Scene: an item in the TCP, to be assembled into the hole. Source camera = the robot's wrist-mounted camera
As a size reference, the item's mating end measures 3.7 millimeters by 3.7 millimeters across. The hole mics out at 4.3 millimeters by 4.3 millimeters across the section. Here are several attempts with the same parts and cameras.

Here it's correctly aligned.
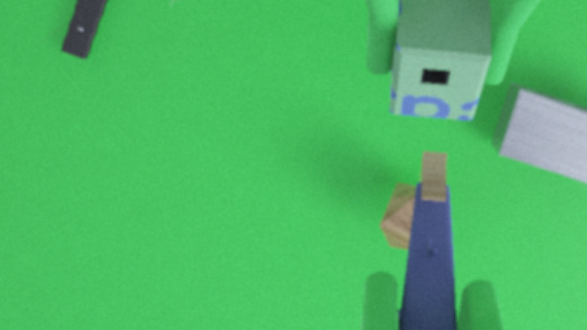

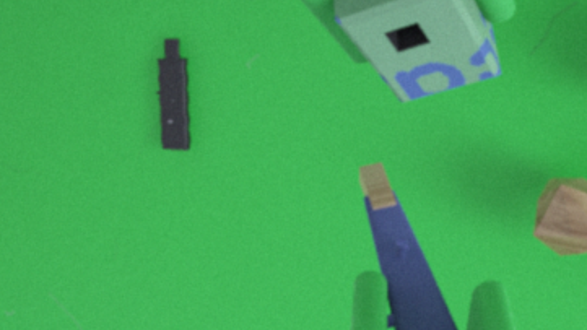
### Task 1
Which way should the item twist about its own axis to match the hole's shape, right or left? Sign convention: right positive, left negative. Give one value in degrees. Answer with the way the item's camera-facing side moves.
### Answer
-26

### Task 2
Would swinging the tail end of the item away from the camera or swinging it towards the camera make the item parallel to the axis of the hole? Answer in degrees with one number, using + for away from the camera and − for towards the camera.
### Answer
5

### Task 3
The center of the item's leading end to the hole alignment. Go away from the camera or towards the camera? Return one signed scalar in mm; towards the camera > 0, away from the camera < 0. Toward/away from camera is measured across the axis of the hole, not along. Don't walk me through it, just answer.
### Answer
32.7
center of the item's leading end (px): (370, 170)

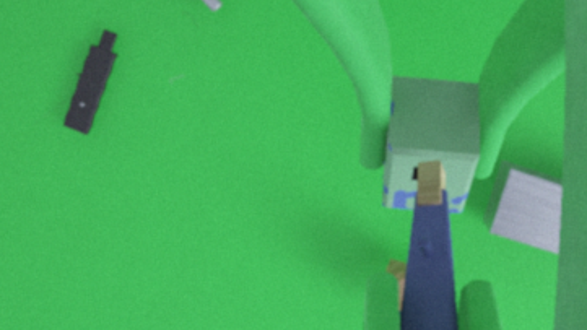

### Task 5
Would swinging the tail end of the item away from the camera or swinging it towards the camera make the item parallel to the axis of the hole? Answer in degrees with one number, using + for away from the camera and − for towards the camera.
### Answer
5

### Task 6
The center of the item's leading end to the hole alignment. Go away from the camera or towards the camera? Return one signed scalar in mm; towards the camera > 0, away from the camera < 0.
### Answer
-7.7
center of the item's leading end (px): (431, 167)

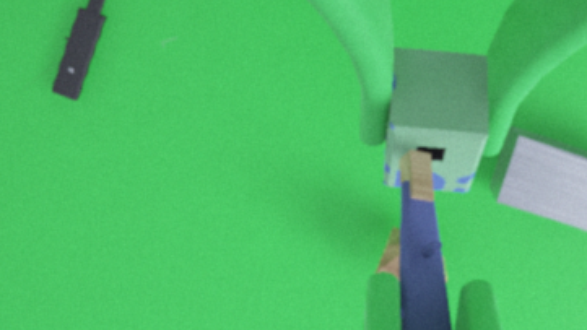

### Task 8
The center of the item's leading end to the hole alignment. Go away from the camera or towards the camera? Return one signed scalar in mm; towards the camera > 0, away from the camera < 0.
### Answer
-1.7
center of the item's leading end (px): (414, 156)

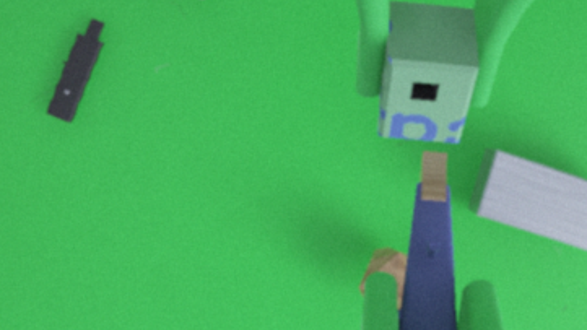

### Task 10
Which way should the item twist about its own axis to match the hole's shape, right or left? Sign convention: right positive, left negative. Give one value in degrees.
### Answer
2

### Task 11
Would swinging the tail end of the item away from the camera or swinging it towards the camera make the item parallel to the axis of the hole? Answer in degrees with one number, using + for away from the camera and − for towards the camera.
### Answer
-10

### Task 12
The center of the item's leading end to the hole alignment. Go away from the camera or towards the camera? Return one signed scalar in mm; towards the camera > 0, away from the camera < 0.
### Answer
-2.6
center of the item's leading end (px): (433, 157)

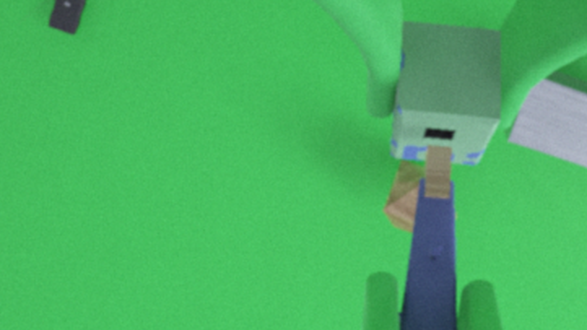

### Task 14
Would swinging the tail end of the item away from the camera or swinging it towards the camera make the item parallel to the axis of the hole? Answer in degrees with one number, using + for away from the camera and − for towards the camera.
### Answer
0

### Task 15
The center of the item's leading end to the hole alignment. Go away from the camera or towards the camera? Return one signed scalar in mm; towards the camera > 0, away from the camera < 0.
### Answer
0.0
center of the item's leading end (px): (438, 149)

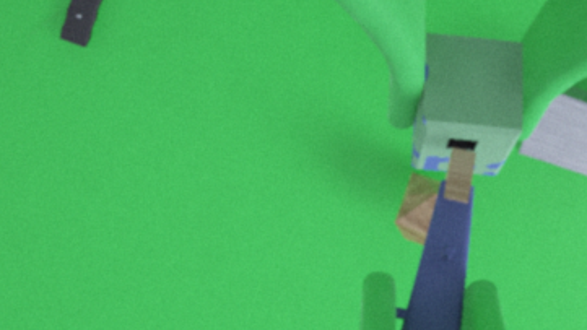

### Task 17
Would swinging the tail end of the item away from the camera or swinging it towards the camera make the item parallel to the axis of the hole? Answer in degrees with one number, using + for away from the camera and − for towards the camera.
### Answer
1

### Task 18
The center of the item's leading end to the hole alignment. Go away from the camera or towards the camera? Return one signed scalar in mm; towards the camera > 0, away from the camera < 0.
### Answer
-1.0
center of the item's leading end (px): (462, 154)
